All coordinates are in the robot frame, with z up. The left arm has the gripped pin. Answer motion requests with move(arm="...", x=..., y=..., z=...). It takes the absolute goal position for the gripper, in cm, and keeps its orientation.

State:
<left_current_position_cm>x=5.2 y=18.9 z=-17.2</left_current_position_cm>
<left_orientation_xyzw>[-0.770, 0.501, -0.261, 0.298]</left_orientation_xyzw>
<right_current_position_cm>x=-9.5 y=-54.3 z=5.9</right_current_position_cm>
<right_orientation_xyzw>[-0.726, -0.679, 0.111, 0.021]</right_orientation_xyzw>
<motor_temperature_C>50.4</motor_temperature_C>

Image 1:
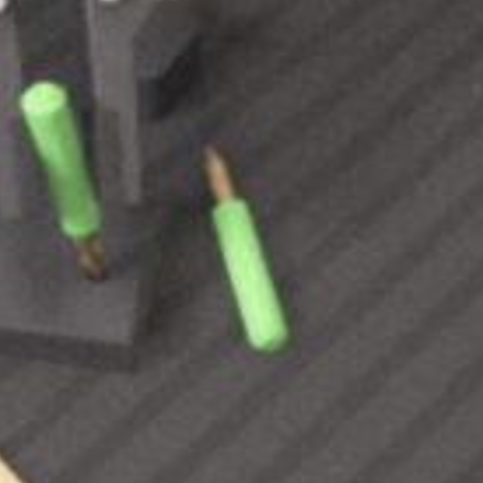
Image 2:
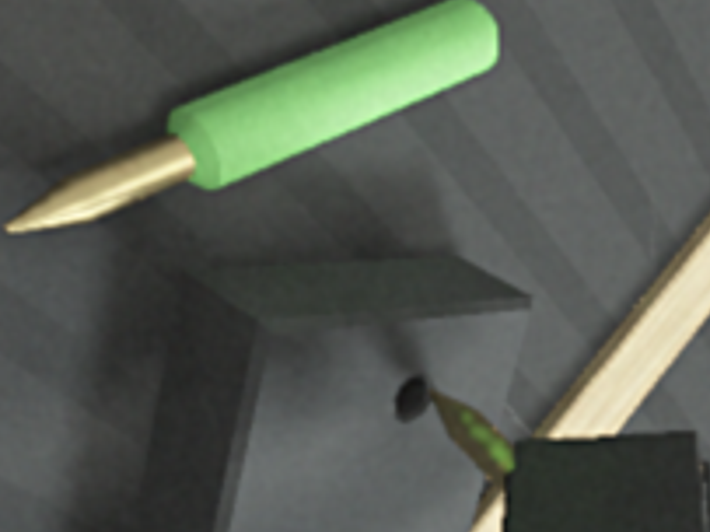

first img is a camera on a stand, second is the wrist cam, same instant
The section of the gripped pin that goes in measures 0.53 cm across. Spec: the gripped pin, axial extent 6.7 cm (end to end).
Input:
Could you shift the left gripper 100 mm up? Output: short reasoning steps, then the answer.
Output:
Now at x=5.2 y=18.9 z=-17.2
Move by x=0.0 y=0.0 z=10.0
x: 5.2 + 0.0 = 5.2
y: 18.9 + 0.0 = 18.9
z: -17.2 + 10.0 = -7.2
=> move(arm="left", x=5.2, y=18.9, z=-7.2)

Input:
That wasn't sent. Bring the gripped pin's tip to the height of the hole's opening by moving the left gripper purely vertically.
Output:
move(arm="left", x=5.2, y=18.9, z=-17.2)
